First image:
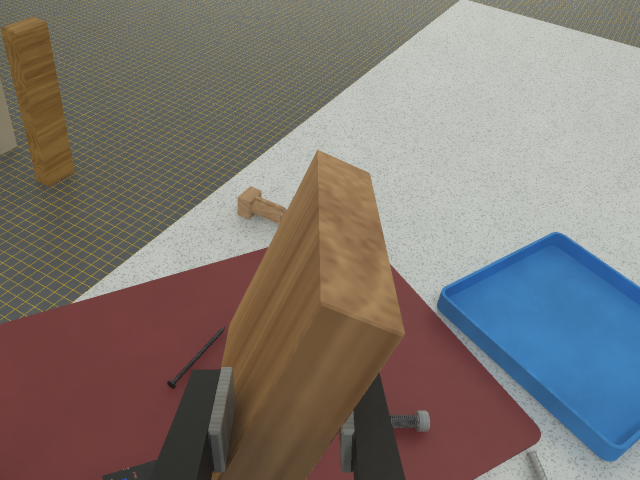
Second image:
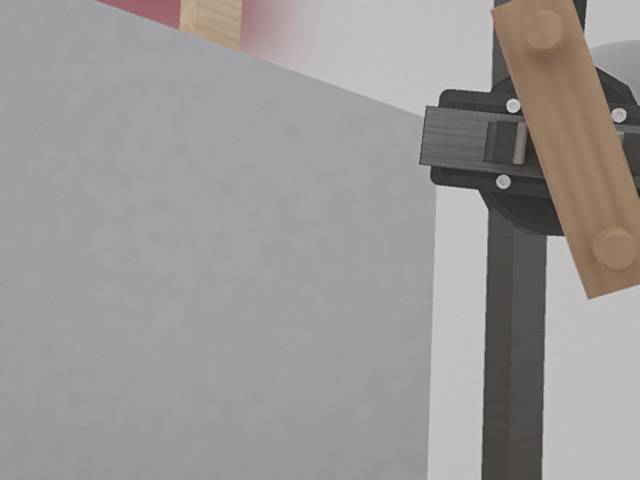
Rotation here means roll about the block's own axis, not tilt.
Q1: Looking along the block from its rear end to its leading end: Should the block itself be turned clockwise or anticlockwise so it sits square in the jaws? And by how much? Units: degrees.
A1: 26° anticlockwise
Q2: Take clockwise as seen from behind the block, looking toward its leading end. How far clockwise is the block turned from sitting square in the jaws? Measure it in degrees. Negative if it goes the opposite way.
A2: 26
